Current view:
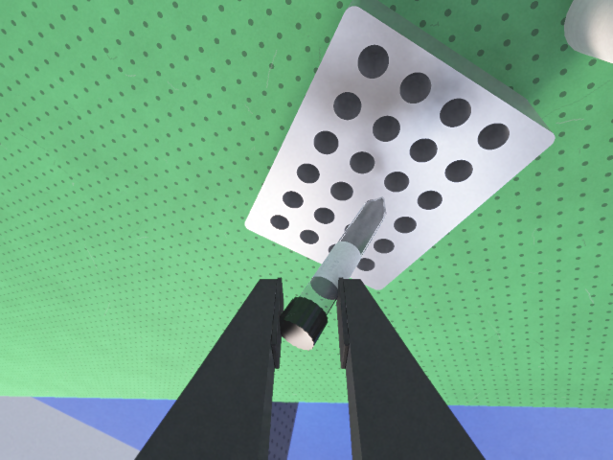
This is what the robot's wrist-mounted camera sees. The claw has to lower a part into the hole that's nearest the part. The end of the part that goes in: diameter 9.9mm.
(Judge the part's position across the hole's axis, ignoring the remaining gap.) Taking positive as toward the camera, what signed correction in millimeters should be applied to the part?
+1.0 mm

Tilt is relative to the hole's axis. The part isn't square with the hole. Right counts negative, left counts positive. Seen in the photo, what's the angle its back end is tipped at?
18°

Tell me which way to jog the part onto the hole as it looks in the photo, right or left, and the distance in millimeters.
Right, 5.8 millimeters

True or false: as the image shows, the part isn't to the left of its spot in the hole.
False

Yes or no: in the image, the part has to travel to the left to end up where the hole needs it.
No
